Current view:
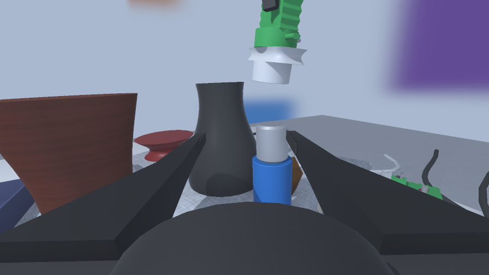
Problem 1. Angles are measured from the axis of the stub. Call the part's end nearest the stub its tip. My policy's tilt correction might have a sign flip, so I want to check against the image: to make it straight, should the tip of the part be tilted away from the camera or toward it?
The tip should be tilted toward the camera.
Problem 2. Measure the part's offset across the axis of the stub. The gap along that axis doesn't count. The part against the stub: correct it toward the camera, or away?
toward the camera
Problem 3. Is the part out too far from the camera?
Yes
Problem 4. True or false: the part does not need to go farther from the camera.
True
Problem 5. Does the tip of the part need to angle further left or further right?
Further right
